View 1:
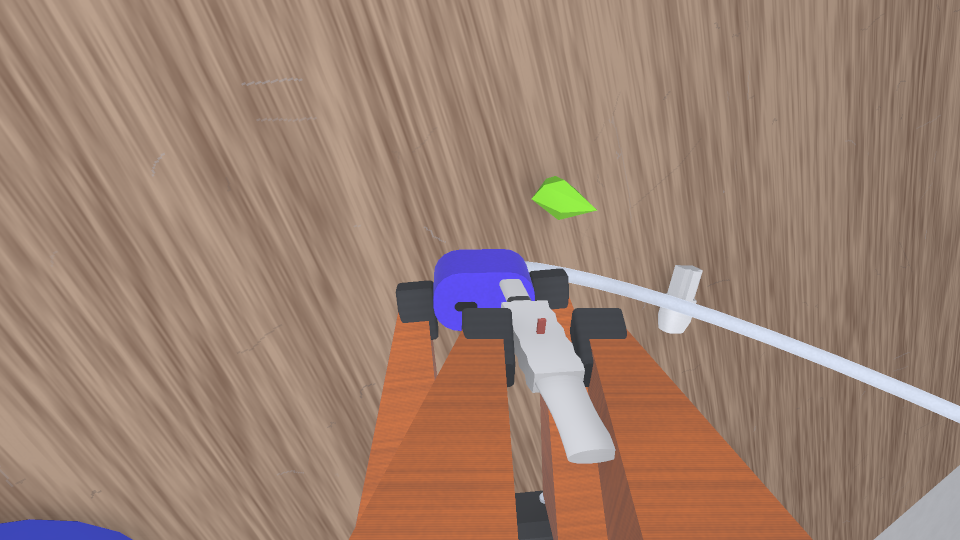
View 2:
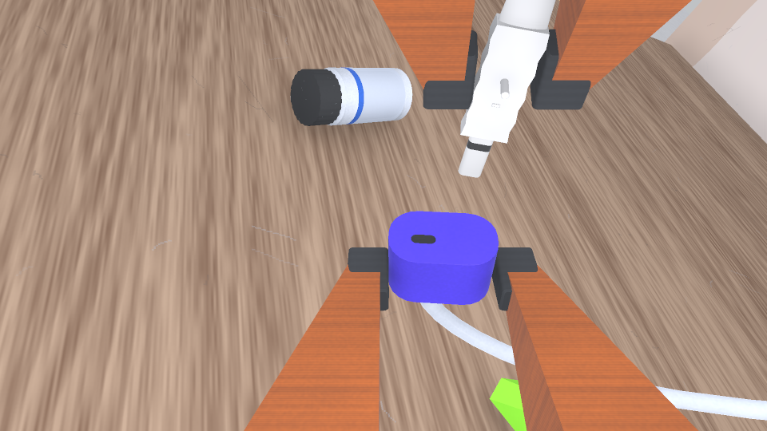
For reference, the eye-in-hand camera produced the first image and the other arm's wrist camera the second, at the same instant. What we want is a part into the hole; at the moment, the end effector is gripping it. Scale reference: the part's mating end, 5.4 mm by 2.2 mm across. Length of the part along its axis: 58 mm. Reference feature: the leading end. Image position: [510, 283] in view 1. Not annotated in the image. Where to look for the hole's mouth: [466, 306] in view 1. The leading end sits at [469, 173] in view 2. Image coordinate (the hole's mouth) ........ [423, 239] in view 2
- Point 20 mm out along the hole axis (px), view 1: [469, 346]
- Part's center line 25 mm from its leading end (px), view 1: [538, 340]
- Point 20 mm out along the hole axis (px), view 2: [427, 176]
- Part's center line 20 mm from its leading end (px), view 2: [493, 106]
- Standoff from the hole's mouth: 11.2 mm
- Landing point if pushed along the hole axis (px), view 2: [464, 206]
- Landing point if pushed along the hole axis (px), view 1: [505, 264]
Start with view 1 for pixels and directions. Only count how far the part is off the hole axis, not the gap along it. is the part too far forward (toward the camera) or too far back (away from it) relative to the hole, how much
too far forward, 10.2 mm
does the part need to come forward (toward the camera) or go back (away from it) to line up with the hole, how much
back, 10.2 mm
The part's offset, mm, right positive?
11.6 mm
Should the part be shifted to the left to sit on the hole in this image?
Yes
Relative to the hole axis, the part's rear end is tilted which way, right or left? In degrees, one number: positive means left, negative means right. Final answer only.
-7
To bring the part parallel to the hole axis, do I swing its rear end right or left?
Left
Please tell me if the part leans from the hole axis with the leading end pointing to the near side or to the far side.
Near side
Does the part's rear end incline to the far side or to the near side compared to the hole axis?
Far side
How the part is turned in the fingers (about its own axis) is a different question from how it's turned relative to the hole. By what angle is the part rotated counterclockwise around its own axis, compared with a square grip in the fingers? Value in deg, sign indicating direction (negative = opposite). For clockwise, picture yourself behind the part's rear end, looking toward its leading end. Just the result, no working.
-3
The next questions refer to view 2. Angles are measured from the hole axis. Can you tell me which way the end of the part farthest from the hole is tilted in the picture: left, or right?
Right
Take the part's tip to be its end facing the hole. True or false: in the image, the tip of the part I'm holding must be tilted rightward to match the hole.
True
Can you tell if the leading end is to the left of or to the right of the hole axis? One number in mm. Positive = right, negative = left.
+9.0
